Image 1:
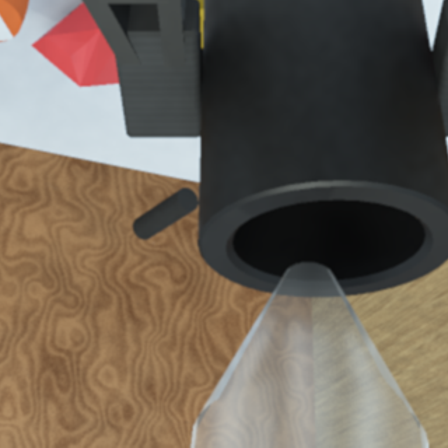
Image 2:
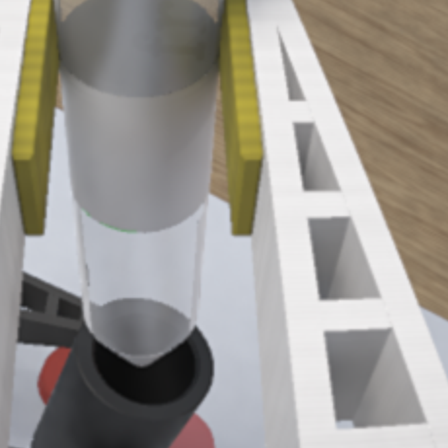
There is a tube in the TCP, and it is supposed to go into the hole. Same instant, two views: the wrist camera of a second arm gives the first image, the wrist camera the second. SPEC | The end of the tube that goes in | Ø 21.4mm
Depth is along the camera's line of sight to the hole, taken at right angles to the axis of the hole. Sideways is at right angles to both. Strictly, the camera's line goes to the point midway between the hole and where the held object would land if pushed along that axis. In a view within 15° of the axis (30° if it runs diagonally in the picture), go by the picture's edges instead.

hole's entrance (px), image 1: (328, 248)
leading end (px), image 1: (308, 278)
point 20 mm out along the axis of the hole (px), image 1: (341, 430)
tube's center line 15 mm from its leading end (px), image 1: (308, 402)
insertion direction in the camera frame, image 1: [0.01, -0.82, 0.57]
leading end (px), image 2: (141, 354)
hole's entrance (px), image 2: (146, 356)
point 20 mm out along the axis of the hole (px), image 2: (175, 305)
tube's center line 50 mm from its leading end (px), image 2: (140, 205)
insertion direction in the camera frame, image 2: [-0.27, 0.74, 0.61]
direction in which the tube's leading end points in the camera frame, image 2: [0.00, 0.74, 0.67]
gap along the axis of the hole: 4.5 mm
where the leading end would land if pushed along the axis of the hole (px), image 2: (135, 364)
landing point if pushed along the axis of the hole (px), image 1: (306, 240)
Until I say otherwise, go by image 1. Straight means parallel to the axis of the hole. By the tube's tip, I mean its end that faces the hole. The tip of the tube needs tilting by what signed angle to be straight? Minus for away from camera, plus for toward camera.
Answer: +16°
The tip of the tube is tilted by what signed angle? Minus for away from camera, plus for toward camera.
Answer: -16°
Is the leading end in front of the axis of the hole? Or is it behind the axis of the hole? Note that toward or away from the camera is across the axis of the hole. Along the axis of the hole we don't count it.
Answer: in front
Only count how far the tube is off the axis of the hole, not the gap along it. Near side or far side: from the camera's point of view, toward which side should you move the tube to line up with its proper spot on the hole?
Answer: Far side
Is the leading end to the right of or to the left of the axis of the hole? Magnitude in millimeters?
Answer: left, 2.4 mm
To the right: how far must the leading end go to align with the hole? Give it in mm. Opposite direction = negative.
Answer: 2.4
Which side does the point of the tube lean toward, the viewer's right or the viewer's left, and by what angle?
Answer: The viewer's right, 2°
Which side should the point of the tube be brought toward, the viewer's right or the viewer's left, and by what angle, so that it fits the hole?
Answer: The viewer's left, 2°
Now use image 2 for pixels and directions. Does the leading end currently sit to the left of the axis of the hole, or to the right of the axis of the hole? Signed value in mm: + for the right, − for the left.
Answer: -1.1
